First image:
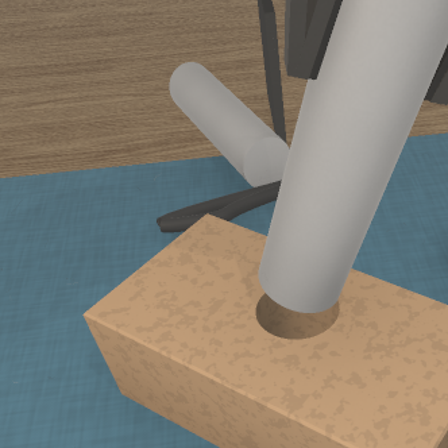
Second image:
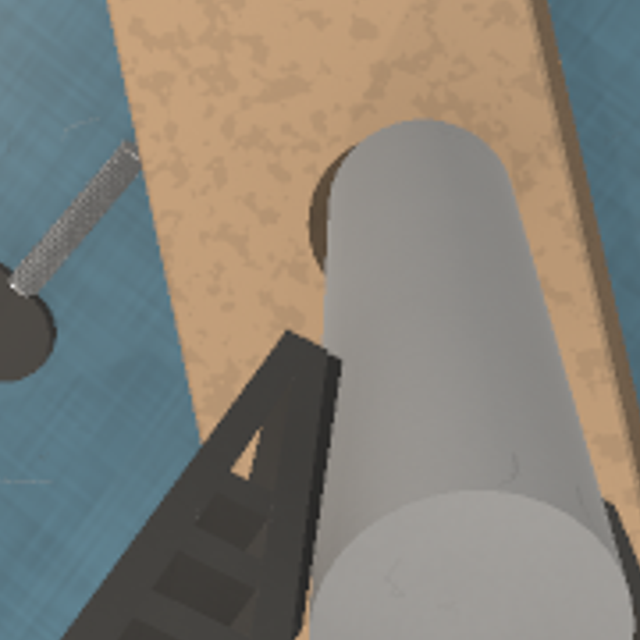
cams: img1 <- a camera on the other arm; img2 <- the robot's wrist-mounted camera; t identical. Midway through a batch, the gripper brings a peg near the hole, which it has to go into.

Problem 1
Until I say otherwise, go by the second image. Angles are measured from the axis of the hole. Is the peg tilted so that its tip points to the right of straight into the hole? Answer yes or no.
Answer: no

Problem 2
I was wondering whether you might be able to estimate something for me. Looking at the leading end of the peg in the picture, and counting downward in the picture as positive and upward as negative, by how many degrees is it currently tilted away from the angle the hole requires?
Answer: -15°

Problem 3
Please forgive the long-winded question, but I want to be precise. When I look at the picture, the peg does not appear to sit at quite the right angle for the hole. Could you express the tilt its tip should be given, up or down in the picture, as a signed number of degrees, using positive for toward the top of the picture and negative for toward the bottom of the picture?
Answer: -15°

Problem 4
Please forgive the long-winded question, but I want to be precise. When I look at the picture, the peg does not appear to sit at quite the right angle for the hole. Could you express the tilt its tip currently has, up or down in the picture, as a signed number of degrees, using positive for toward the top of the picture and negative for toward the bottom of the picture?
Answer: +15°

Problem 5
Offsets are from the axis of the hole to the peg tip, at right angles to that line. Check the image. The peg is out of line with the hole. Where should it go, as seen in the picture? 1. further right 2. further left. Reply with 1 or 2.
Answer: 2

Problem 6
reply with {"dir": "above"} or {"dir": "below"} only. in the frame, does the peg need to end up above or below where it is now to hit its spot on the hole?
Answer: {"dir": "below"}

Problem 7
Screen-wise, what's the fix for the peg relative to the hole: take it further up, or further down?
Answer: Take it further down on the screen.

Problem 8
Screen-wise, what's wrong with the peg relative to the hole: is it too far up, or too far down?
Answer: It's too far up on the screen.
